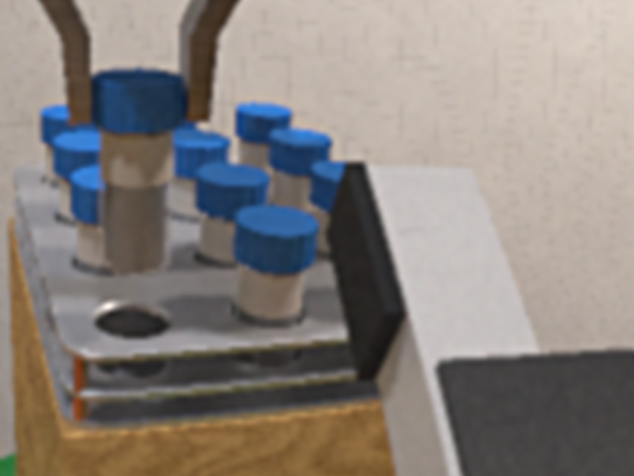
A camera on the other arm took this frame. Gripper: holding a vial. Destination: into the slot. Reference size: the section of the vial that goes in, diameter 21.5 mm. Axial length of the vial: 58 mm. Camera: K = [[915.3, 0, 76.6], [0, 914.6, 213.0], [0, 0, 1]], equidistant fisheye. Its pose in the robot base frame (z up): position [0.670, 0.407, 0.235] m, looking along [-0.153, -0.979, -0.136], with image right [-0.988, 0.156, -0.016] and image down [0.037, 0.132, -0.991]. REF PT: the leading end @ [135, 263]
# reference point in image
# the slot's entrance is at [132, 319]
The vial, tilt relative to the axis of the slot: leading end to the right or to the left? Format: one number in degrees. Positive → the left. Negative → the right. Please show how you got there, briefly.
Leading end at [135, 263]
50 mm back along its center line: [136, 103]
If it were straight, that would be at [142, 103]
The difference has a component of 5.7 px to the left
At about 3.49 px/mm, that's 5.7 / 3.49 = 1.6 mm
Its rear end leans asin(1.6 / 50) = 2° that way, so its leading end points to the right
Answer: -2
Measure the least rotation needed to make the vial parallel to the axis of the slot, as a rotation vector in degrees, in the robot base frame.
[0, -2, 0]
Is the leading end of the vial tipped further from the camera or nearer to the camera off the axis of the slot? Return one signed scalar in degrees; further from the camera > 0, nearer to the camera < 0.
0
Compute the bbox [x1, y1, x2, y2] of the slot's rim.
[94, 302, 170, 338]
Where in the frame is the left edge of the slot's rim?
[94, 317]
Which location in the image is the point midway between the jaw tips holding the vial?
[136, 113]
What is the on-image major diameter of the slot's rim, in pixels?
76 px
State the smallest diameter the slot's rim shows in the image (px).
35 px
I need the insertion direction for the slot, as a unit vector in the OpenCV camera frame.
[-0.02, 0.93, 0.36]
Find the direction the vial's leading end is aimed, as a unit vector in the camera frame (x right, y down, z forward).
[0.01, 0.93, 0.36]
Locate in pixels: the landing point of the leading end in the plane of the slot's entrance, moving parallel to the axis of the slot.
[131, 326]
